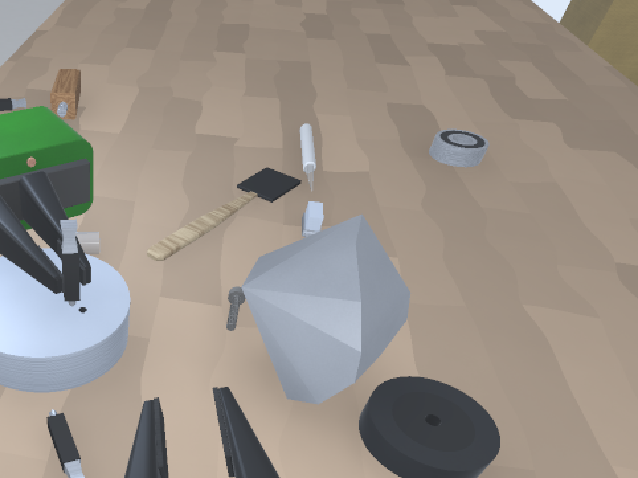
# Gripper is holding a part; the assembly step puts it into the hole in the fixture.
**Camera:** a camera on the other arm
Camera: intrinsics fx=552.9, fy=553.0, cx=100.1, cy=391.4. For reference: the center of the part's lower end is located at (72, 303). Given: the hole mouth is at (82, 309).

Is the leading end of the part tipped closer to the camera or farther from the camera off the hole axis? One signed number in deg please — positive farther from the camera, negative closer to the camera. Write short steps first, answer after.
Leading end at (72, 303)
30 mm back along its center line: (70, 251)
If it were straight, that would be at (70, 250)
The difference has a component of 0.5 px closer to the camera
At about 1.26 px/mm, that's 0.5 / 1.26 = 0.4 mm
Its upper end leans asin(0.4 / 30) = 1° that way, so its leading end points farther from the camera
Answer: 1
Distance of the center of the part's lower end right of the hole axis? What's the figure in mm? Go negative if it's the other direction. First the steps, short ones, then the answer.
Leading end at (72, 303), hole at (82, 309)
Gap along the axis ≈ 4.0 mm
Pushed straight in, it lands at (72, 310)
Its miss has a component of 10.4 px left
Scale that way ≈ 2.03 px/mm
Offset = 10.4 / 2.03 = 5.1 mm
Answer: -5.1
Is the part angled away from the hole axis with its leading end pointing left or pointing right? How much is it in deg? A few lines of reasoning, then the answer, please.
Leading end at (72, 303)
30 mm back along its center line: (70, 251)
If it were straight, that would be at (70, 250)
The difference has a component of 0.1 px left
At about 2.24 px/mm, that's 0.1 / 2.24 = 0.0 mm
Its upper end leans asin(0.0 / 30) = 0° that way
Answer: 0 deg
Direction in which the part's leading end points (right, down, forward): [-0.01, 0.66, 0.75]
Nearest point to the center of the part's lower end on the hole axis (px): (82, 303)
